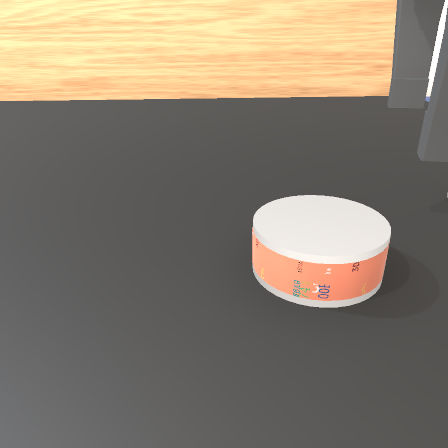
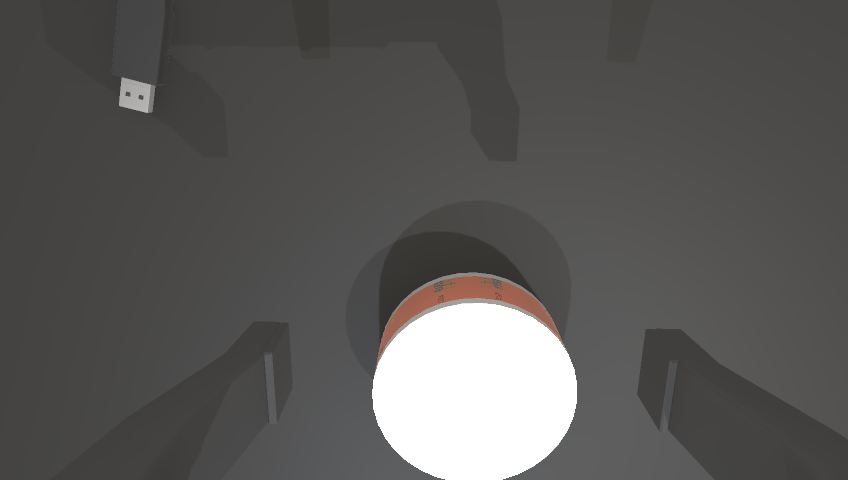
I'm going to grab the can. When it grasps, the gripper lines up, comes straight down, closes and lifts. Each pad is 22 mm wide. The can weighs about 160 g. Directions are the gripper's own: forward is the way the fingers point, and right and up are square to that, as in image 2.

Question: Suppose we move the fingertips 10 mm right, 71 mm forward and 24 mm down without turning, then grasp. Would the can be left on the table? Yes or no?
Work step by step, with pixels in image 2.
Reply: Open fingertips: (356, 327) and (600, 331)
Their height above the table: 23 mm
Way in: clear.
The fingers overlap it by 12 mm from their tips.
Width at the pads: 78 mm
Once gripped, the pads press on it about 20° from head-on.
Weight: about 160 g
Center of mass: (471, 375), 25 mm horizontally from the middle of where it's gripped
The pads can hold that.
Answer: No

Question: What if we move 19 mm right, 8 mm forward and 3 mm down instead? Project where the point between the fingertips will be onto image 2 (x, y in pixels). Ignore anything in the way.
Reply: (526, 357)

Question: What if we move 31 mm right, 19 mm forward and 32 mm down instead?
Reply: (551, 419)
